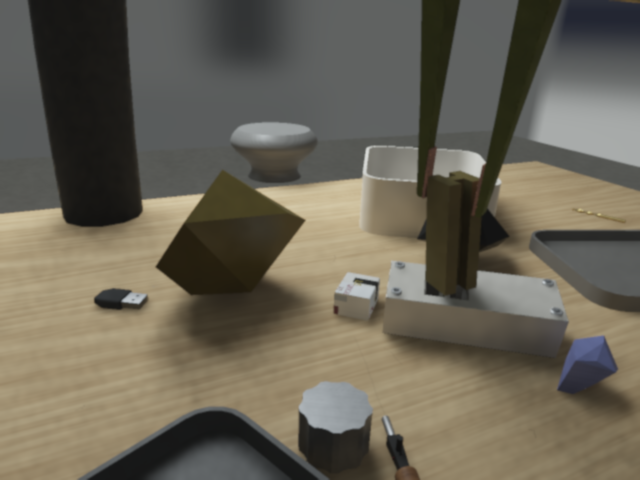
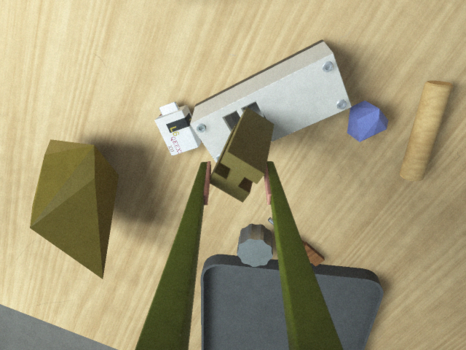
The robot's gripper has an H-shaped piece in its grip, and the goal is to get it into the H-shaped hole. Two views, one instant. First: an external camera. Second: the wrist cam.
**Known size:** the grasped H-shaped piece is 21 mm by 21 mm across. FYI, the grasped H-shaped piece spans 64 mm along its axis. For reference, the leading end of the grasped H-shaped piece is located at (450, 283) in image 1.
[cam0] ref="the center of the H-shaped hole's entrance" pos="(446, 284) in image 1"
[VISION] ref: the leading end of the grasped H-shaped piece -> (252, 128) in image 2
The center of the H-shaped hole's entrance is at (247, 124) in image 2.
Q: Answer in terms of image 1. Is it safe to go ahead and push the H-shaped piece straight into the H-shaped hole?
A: Not yet. Swing the H-shaped piece's tail end 7° to the right and 8° toward the viewer, pivoting on its tip. Twist it 33° clockwise, as seen from its tail end. Move the H-shaped piece 2.2 mm to the left and 2.2 mm away from the viewer. Then slide it straight in.
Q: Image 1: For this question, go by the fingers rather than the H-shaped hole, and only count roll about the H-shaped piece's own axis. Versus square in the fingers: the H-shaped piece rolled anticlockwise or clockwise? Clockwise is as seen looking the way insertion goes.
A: Clockwise
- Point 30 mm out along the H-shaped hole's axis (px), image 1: (453, 241)
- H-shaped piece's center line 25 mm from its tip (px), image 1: (452, 244)
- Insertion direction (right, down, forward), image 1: [0.00, 0.84, 0.54]
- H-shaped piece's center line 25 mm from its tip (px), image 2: (246, 144)
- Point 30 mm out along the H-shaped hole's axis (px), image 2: (248, 148)
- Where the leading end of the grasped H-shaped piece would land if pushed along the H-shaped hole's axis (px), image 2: (252, 126)
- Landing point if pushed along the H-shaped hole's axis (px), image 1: (449, 287)
